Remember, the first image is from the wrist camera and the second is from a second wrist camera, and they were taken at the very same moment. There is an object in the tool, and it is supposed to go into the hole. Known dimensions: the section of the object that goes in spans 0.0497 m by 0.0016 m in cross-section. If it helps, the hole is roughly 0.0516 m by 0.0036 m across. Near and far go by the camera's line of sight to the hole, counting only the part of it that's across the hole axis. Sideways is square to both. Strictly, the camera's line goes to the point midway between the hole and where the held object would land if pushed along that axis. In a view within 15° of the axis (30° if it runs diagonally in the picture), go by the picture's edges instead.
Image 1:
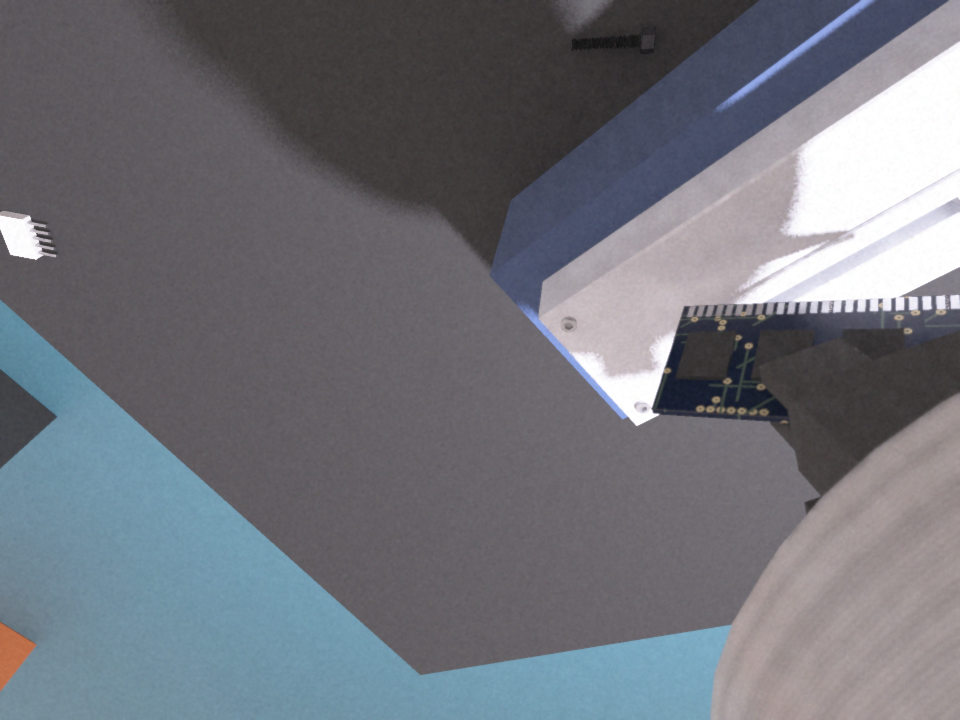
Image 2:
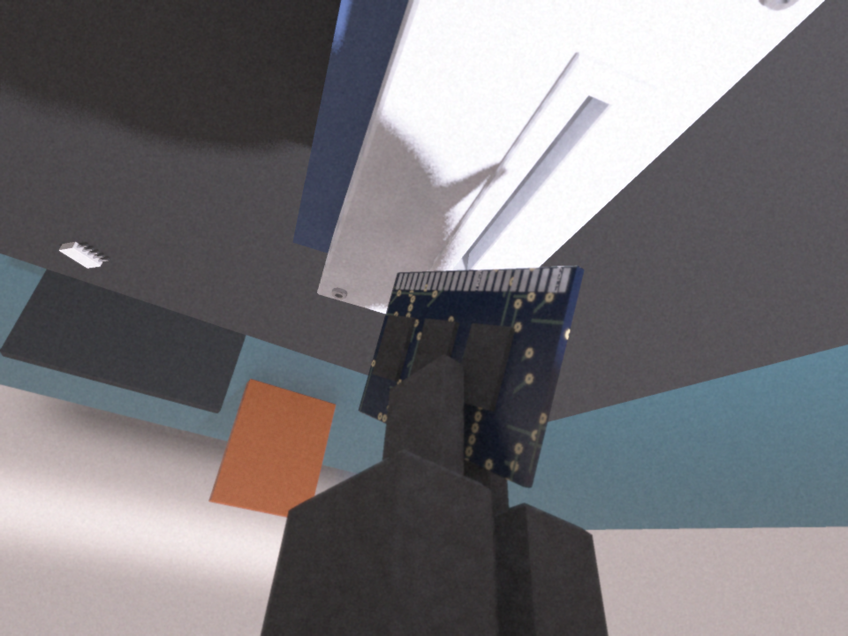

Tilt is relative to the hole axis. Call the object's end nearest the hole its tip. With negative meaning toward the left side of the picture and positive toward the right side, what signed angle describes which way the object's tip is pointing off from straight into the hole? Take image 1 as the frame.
+21.6°
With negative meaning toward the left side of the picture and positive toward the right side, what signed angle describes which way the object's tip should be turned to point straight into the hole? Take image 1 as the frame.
-21.6°
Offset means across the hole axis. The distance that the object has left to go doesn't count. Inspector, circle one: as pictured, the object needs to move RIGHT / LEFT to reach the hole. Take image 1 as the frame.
Right
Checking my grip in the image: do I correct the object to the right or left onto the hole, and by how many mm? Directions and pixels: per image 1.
Right, 6.0 mm
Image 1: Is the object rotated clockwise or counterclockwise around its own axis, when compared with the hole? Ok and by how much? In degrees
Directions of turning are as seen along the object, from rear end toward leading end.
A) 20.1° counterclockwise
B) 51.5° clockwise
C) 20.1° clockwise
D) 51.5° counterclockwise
C
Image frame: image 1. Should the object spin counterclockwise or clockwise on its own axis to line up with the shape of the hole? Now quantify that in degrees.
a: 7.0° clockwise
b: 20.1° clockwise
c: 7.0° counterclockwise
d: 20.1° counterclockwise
d
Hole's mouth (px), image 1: (828, 275)
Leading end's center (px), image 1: (808, 303)
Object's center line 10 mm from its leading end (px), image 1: (804, 336)
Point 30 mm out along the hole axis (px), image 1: (884, 353)
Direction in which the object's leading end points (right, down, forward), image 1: [0.41, -0.71, 0.57]
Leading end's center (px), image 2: (470, 270)
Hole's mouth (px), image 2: (512, 207)
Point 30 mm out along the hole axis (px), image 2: (500, 355)
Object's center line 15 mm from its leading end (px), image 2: (449, 350)
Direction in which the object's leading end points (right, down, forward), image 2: [0.26, -0.96, 0.11]
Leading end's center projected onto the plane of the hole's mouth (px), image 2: (477, 217)
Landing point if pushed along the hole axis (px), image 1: (792, 275)
